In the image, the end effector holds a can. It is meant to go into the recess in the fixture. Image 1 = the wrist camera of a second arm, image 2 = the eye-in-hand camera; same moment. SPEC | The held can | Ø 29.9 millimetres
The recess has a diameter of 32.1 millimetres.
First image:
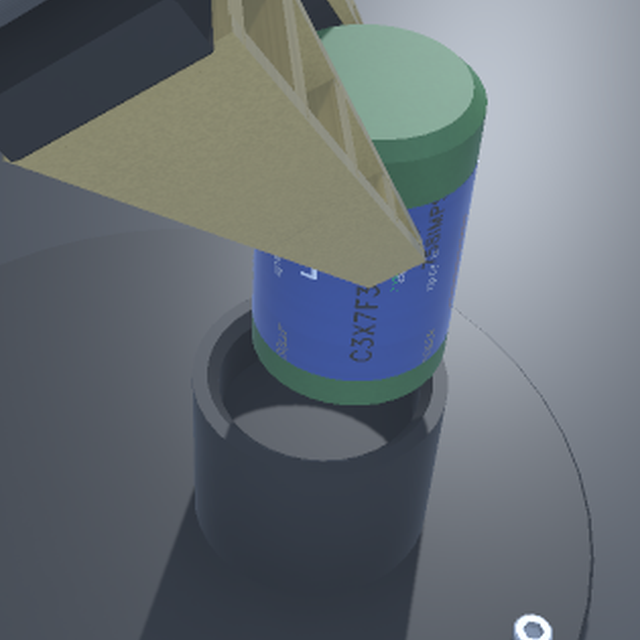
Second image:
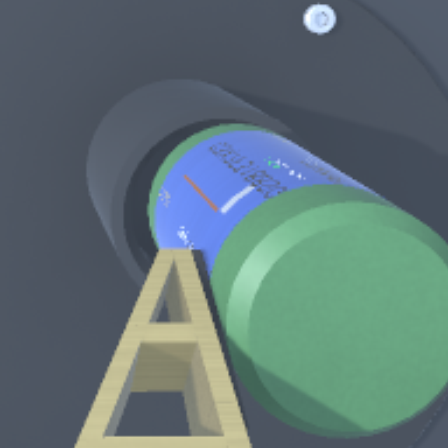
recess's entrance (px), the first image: (320,373)
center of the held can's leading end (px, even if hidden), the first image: (347,341)
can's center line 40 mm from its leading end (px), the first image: (368,134)
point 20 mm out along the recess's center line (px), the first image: (327,282)
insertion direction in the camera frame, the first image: [-0.05, 0.72, 0.69]
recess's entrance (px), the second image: (220,214)
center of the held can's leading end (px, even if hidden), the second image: (230,204)
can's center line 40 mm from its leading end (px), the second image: (325,298)
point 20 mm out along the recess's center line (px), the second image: (256,252)
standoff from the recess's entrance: 0.007 m
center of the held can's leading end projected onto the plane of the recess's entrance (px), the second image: (219,193)
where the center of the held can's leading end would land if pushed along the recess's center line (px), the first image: (344,371)

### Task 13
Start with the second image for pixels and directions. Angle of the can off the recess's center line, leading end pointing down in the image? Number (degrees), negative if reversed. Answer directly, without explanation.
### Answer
0.0

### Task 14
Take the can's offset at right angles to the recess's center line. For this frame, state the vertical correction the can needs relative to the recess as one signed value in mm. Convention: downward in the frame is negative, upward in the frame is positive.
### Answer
-4 mm

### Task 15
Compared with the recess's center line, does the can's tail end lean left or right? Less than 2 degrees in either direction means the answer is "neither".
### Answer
neither

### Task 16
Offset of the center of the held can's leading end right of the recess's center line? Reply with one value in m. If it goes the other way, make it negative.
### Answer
0.000

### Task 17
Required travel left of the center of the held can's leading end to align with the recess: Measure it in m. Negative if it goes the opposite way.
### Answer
0.000

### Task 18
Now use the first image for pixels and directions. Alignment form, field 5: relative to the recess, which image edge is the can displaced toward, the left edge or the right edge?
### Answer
Right edge

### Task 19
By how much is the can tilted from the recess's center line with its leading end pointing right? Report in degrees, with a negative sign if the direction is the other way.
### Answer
0.0

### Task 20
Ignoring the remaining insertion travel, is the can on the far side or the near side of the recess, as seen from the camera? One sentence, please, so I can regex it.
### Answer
It is on the far side.
